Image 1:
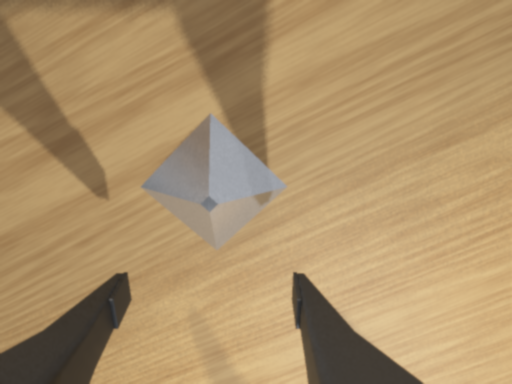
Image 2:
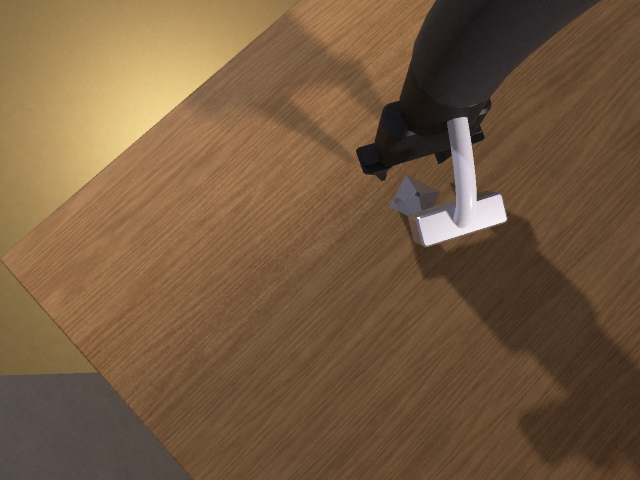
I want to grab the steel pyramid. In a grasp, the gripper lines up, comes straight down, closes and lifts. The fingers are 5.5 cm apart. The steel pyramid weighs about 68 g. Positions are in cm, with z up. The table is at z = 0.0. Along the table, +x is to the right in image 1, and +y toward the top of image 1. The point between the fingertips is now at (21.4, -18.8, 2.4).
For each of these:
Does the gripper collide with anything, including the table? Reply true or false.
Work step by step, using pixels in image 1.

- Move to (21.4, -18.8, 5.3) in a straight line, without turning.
Path of the gripper's tip: (211, 285) to (200, 349)
Height above the table: 2.4 cm to 5.3 cm
Nothing is in the way.
Answer: false
